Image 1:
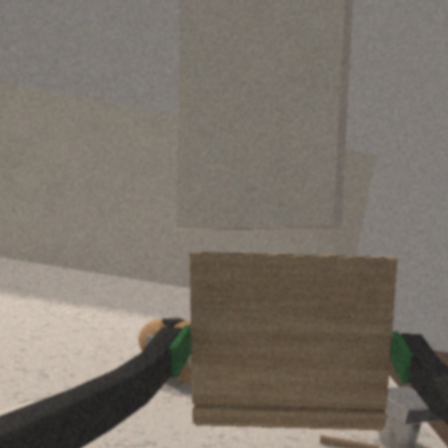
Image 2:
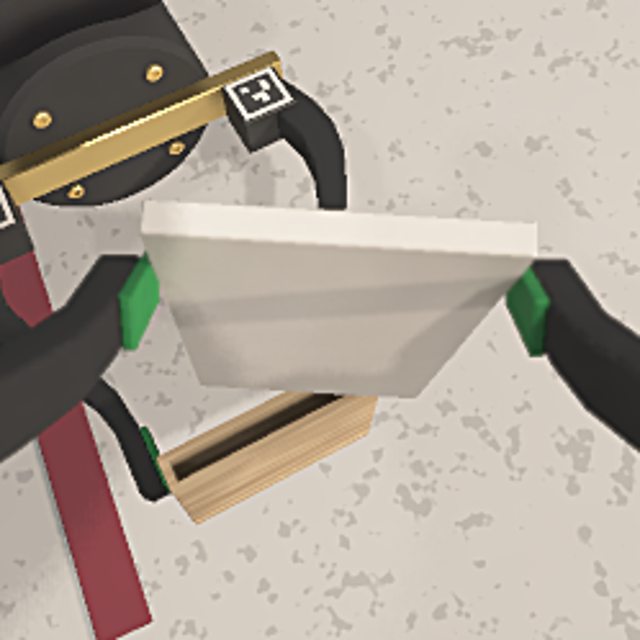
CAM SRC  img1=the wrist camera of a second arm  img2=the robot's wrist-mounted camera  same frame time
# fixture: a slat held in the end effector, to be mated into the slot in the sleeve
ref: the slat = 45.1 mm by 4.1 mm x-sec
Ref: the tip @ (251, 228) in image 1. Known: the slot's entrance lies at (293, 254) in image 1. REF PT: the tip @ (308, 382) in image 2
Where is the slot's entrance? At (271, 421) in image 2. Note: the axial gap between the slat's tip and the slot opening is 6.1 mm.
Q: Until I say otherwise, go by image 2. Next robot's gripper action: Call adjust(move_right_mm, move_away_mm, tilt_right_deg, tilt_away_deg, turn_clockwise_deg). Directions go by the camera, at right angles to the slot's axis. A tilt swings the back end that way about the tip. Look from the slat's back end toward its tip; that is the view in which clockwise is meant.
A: adjust(-8.4, -6.1, -2, 6, -31)
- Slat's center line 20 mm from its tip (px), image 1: (254, 142)
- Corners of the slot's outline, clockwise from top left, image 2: (168, 461), (359, 363), (370, 382), (177, 482)
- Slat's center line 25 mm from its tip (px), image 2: (313, 356)
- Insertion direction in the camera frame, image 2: [0.01, 0.45, 0.89]
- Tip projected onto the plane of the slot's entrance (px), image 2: (308, 390)
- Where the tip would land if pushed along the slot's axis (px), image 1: (251, 254)
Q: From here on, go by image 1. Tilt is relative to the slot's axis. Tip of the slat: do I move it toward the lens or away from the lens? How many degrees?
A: Away from the lens, 6°
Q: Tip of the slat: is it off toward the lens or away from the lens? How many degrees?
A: Toward the lens, 6°
